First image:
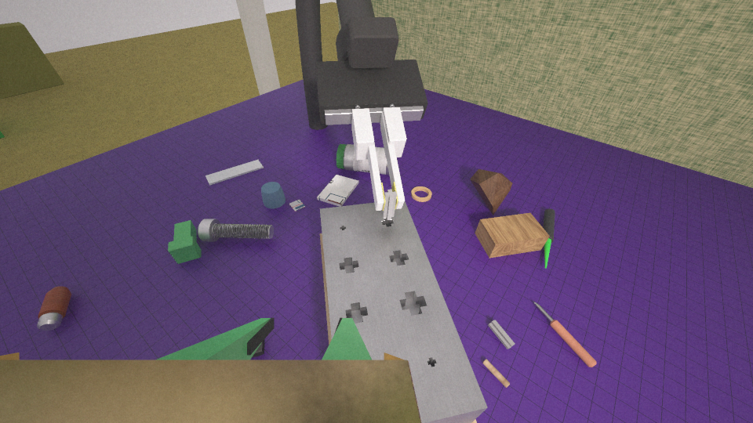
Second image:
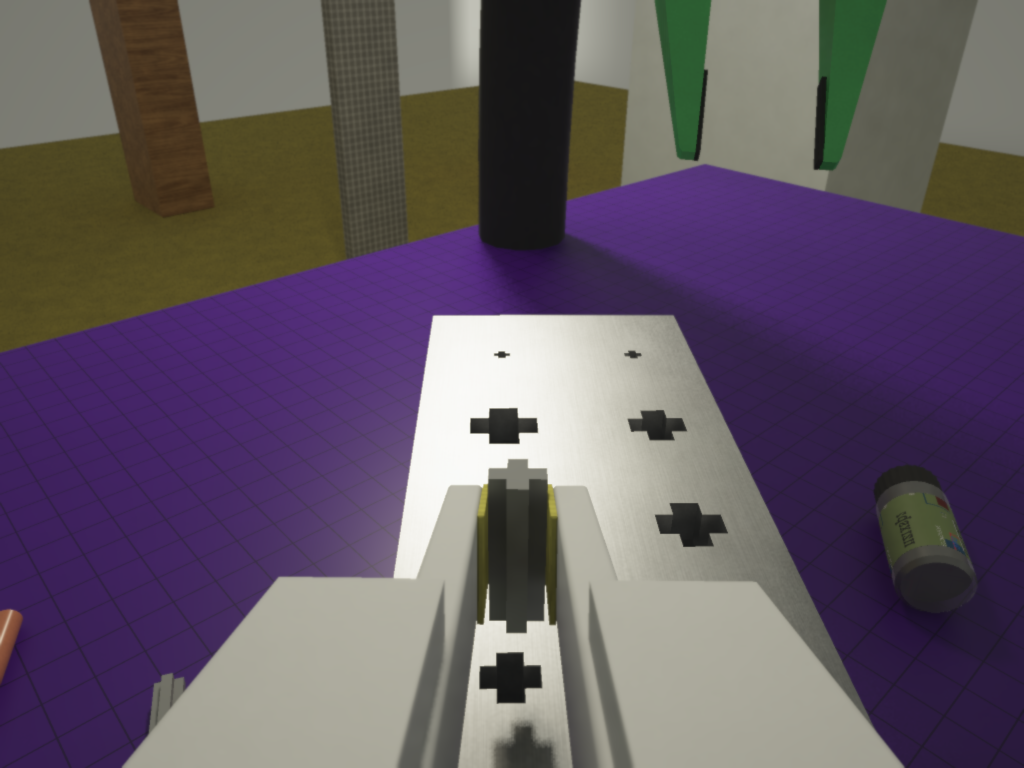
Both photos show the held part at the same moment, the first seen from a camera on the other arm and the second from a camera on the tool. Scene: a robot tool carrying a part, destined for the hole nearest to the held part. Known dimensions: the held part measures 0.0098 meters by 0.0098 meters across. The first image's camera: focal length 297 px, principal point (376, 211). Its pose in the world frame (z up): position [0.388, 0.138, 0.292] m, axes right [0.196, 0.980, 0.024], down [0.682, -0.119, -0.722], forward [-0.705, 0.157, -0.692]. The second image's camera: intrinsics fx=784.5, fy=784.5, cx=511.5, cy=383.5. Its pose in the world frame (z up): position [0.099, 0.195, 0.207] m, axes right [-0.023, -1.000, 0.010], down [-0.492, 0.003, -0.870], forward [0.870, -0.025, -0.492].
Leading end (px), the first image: (388, 215)
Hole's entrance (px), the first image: (387, 222)
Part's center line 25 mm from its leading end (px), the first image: (390, 197)
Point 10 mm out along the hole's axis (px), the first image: (388, 214)
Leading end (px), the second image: (516, 614)
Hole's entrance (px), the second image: (510, 677)
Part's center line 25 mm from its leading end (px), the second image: (517, 495)
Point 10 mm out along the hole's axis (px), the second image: (511, 638)
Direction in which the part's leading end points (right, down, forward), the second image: [0.00, 0.91, 0.41]
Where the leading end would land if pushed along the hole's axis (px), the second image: (515, 661)
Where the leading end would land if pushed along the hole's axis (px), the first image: (387, 225)
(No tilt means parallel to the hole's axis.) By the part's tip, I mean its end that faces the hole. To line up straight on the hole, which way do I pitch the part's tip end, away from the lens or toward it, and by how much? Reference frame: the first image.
Toward the lens, 5°
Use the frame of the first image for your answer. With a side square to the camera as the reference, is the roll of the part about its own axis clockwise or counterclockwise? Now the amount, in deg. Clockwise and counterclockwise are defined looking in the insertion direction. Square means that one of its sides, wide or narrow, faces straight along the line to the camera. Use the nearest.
Hard to tell from this view: somewhere between 11 degrees clockwise and 21 degrees counterclockwise. I'd look again from closer, or from another side.
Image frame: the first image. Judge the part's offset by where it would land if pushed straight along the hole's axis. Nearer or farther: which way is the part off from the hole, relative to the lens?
Nearer
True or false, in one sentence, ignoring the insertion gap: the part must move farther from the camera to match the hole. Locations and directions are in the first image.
True, it must move farther from the camera.
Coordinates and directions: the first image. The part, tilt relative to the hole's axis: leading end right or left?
Left
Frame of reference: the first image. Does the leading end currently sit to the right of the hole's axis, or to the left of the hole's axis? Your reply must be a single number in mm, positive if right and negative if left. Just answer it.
-0.1
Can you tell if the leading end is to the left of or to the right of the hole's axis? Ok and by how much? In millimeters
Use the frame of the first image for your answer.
Left, 0.1 mm
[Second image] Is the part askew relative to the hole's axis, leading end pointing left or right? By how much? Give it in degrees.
0 degrees
